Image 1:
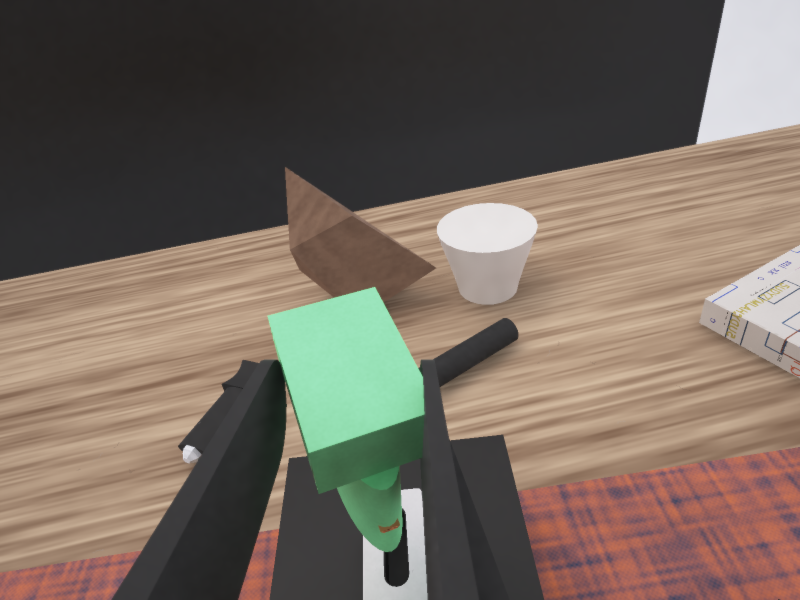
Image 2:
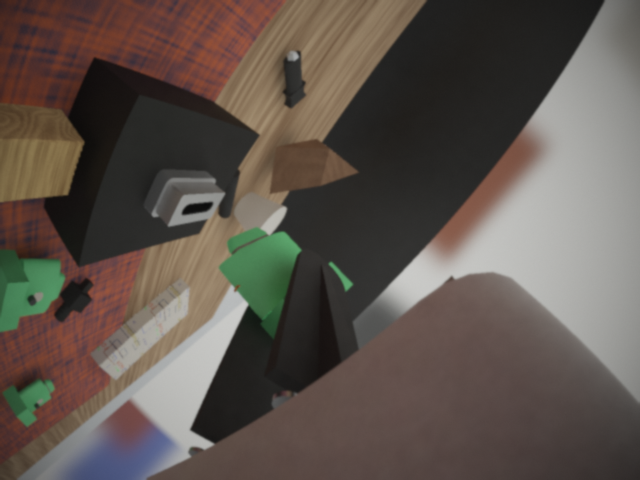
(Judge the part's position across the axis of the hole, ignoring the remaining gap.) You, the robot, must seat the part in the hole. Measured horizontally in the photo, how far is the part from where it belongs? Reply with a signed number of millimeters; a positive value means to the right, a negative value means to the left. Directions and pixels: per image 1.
-4.8 mm
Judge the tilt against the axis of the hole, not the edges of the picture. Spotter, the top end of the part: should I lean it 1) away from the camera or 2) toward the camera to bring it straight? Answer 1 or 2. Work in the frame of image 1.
1
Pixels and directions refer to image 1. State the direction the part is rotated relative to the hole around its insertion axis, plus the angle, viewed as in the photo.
counterclockwise, 18°
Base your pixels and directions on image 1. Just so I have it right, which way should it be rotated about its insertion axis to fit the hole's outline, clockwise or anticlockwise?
Clockwise
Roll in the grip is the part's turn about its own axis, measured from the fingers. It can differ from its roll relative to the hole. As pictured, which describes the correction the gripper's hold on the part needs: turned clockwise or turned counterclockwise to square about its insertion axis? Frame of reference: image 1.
It needs to be turned clockwise.
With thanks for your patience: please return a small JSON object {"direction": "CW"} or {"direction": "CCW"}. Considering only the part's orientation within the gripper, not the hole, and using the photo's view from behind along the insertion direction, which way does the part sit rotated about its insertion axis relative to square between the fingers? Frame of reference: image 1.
{"direction": "CCW"}
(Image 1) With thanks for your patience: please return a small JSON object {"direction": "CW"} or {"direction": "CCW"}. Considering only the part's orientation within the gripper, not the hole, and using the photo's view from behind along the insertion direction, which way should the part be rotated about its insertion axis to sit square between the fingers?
{"direction": "CW"}
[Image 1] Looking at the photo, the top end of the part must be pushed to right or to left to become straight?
left
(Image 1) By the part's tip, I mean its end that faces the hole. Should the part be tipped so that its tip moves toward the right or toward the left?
Its tip should move toward the right.
